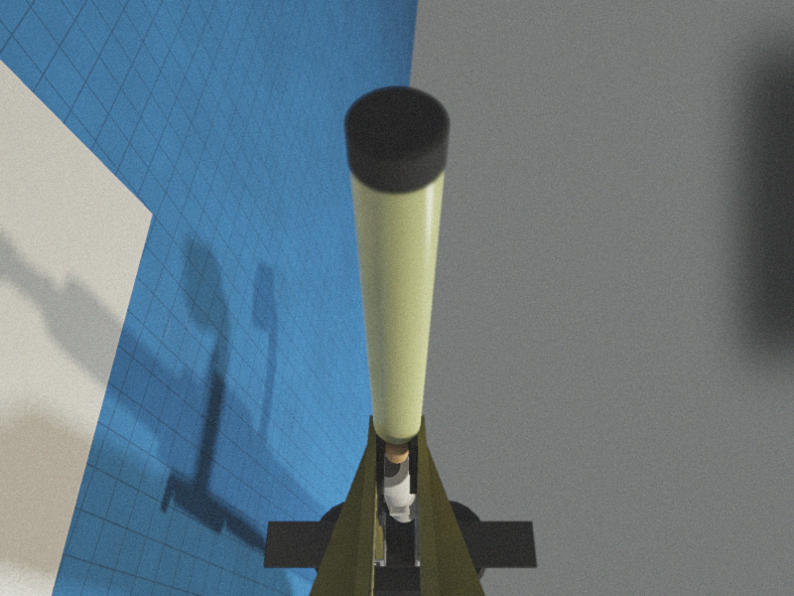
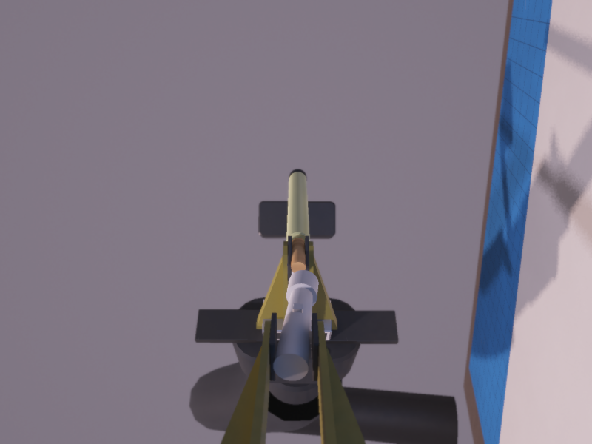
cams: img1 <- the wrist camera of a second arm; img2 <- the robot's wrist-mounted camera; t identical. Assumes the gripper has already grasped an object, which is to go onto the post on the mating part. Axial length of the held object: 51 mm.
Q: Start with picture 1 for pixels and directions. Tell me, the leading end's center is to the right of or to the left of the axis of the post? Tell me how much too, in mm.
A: 2 mm left
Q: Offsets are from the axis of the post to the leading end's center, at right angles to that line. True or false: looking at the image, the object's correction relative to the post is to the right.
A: True
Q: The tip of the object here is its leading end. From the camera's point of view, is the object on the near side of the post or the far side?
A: The near side.
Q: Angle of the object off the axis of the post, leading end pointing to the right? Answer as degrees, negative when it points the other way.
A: -5.6
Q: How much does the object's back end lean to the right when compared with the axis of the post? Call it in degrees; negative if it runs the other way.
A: 5.6
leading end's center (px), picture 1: (389, 465)
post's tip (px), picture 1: (397, 451)
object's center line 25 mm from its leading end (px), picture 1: (397, 487)
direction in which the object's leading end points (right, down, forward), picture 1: [-0.10, -0.52, -0.85]
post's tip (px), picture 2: (298, 268)
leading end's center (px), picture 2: (303, 282)
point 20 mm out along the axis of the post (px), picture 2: (298, 293)
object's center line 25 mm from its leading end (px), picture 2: (298, 318)
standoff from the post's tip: 10 mm
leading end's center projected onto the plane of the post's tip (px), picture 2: (303, 270)
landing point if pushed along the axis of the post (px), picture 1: (388, 455)
